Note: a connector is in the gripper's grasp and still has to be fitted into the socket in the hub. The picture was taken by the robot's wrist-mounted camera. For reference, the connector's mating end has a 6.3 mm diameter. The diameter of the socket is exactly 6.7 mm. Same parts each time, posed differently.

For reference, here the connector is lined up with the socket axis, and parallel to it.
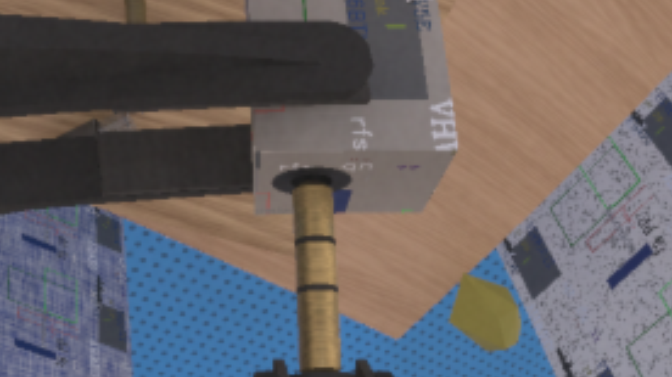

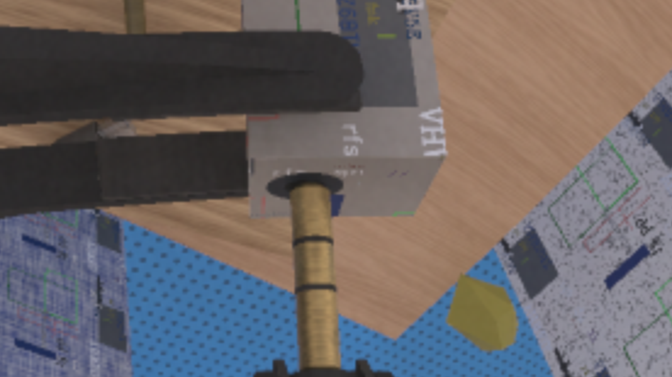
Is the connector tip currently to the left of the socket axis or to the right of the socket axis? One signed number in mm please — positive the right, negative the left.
+0.7

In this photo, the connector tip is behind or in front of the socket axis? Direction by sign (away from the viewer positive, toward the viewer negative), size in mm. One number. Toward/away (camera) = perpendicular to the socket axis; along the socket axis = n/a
-2.9

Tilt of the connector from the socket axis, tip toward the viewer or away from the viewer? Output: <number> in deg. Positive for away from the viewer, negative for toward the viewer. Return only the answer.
+2
